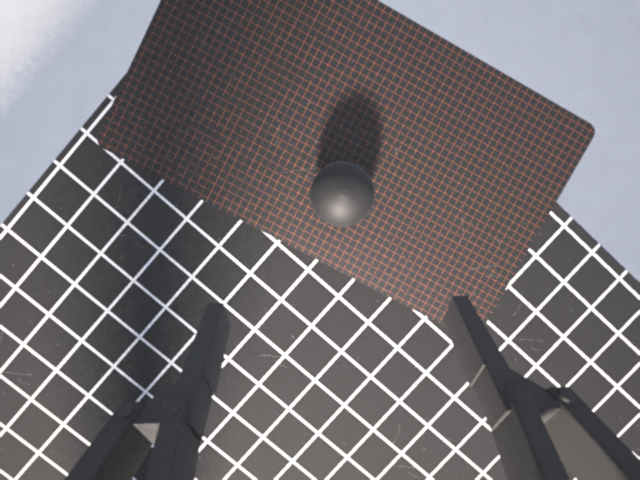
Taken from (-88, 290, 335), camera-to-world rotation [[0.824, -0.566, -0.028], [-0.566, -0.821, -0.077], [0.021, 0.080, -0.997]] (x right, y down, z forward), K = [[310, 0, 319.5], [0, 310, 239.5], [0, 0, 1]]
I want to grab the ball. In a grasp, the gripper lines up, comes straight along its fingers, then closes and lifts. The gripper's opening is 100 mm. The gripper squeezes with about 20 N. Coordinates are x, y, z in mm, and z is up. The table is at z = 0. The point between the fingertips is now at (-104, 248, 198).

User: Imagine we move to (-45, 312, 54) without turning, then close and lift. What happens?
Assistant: It slips out of the fingers as they lift.

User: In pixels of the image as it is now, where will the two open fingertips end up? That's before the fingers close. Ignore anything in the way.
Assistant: (283, 168) and (395, 166)

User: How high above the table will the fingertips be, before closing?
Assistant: 54 mm

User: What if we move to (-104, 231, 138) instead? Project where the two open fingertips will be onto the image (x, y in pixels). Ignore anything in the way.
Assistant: (268, 306) and (421, 301)

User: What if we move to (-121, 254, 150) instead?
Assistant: (220, 297) and (384, 292)

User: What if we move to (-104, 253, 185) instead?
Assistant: (228, 298) and (430, 292)

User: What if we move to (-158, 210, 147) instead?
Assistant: (215, 383) and (373, 378)

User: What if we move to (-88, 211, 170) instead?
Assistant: (304, 336) and (484, 330)

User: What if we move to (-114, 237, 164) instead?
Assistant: (240, 321) and (417, 315)

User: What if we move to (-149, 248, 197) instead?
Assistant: (146, 370) and (364, 362)
